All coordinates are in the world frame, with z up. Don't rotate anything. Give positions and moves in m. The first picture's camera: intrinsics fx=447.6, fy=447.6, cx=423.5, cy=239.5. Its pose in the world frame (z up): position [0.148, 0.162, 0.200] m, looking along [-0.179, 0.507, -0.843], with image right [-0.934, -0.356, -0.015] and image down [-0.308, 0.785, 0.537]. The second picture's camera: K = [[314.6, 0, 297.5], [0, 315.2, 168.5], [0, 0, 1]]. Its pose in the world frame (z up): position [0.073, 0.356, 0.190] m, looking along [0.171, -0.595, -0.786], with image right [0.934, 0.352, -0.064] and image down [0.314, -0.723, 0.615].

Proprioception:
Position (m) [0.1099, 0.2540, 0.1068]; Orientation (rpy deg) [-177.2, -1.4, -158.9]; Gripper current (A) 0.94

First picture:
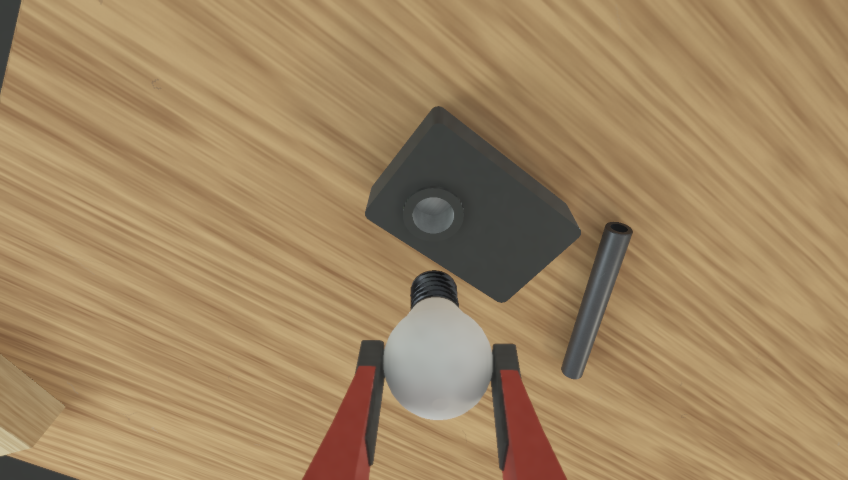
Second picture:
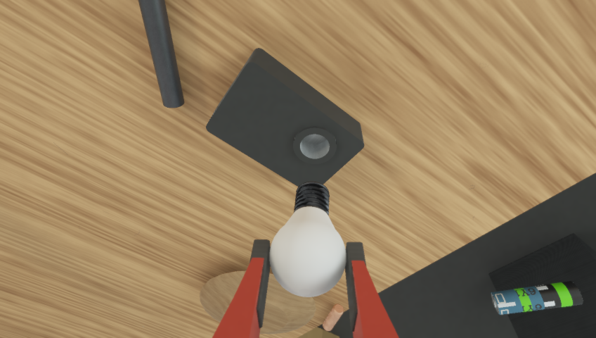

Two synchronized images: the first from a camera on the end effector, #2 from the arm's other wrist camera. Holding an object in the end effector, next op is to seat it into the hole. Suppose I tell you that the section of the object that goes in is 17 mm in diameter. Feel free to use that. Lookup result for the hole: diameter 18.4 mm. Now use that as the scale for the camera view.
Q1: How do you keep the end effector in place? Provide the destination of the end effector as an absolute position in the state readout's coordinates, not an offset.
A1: [0.1099, 0.2540, 0.1068]

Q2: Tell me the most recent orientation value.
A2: [-177.2, -1.4, -158.9]
